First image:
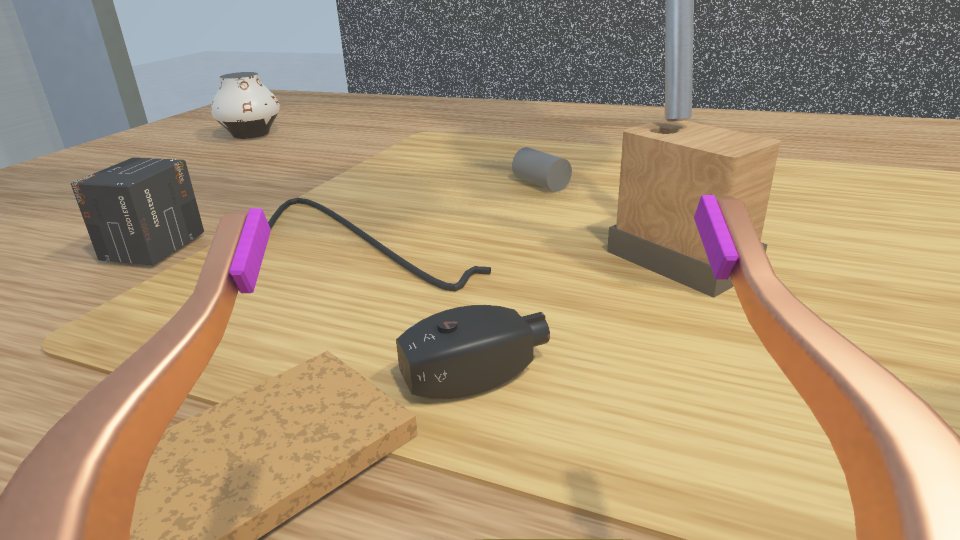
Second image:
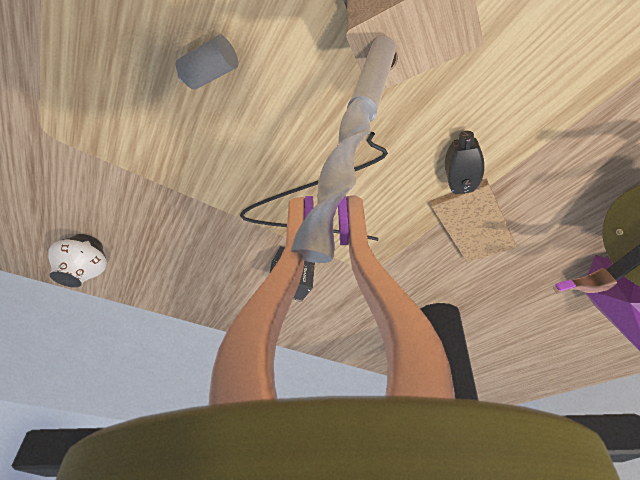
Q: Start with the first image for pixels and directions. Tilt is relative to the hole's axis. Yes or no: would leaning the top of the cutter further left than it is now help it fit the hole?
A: no
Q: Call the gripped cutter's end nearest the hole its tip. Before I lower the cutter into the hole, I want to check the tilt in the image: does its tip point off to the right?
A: Yes
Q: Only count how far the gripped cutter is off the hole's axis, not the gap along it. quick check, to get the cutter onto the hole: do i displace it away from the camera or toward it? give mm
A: toward the camera, 4.0 mm
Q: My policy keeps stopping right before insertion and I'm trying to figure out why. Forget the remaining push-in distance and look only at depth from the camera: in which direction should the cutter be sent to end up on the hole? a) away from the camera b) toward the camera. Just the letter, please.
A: b
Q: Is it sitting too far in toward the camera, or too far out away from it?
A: Too far out away from it
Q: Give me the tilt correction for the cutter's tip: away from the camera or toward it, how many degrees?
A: Away from the camera, 10.1°
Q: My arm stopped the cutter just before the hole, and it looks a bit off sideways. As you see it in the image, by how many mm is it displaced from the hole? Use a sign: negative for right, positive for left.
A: -5.4 mm
